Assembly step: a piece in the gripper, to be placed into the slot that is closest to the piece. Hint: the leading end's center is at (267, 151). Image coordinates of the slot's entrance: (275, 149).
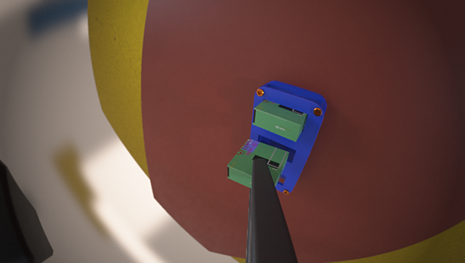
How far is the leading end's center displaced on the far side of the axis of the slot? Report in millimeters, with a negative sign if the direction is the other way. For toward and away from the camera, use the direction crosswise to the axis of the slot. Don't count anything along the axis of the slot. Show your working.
Leading end at (267, 151), slot at (275, 149)
Gap along the axis ≈ 12.6 mm
Pushed straight in, it lands at (273, 143)
Its miss has a component of 3.3 px towards the camera
Scale that way ≈ 0.8 px/mm
Offset = 3.3 / 0.8 = 4.1 mm
So: -4.1
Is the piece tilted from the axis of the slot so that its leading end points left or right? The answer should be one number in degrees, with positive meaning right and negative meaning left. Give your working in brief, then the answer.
Leading end at (267, 151)
30 mm back along its center line: (253, 175)
If it were straight, that would be at (249, 173)
The difference has a component of 3.3 px right
At about 1.33 px/mm, that's 3.3 / 1.33 = 2.5 mm
Its back end leans asin(2.5 / 30) = 5° that way, so its leading end points left
So: -5
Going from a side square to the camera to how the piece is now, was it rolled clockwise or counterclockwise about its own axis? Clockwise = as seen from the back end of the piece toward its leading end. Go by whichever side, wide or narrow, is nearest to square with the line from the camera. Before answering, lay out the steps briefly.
Across its leading end, its midline runs from (249, 144) to (286, 158)
Square to the camera, that would run from (250, 140) to (285, 161)
So it's rolled about 15° counterclockwise
So: Counterclockwise
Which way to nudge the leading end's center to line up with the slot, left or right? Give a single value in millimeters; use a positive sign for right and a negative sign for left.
4.4
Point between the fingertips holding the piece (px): (257, 170)
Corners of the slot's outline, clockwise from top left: (258, 134), (296, 150), (291, 163), (256, 147)
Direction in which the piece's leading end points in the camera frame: [0.50, -0.51, 0.70]
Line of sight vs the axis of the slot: 43°
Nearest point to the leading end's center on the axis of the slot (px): (269, 156)
